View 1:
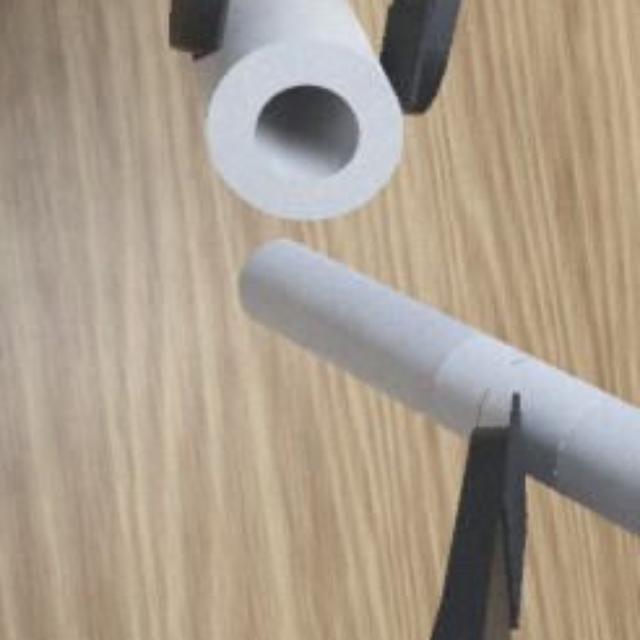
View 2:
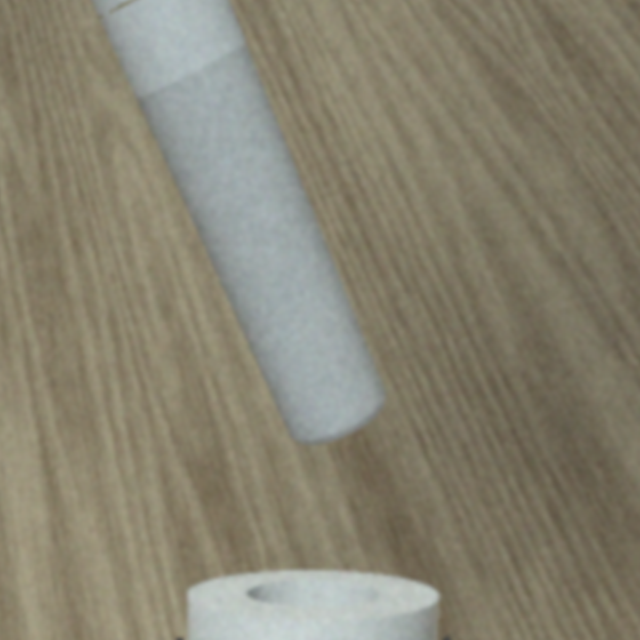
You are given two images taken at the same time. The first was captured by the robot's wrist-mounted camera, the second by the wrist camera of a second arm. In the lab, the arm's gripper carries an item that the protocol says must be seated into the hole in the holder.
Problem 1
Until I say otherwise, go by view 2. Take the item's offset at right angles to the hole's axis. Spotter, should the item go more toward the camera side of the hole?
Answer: Yes
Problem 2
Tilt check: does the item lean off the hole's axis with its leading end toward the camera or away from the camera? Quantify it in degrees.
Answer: away, 18°
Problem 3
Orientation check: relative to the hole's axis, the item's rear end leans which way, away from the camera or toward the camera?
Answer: toward
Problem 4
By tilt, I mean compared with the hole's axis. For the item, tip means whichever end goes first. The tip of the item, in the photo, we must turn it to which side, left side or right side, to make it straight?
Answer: left
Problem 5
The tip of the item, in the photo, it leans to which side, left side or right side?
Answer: right
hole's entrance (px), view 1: (308,134)
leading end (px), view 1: (273,280)
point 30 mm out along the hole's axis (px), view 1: (345,237)
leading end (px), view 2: (340,420)
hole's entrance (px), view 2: (312,593)
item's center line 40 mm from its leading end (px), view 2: (189,67)
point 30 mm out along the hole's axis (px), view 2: (315,302)
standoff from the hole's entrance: 17 mm
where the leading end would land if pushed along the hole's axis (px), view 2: (337,568)
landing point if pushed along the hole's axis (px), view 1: (257,219)
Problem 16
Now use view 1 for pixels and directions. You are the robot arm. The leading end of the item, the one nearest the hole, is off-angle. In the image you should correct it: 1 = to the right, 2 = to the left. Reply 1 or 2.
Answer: 1
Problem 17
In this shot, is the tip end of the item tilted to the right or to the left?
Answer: It's tilted to the left.
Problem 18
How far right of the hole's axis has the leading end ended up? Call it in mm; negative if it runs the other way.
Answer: -10
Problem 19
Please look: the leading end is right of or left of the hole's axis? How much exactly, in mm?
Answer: left, 10 mm
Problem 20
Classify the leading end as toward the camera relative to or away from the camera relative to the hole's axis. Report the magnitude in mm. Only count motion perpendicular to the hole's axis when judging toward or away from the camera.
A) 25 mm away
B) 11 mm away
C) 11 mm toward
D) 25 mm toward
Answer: B
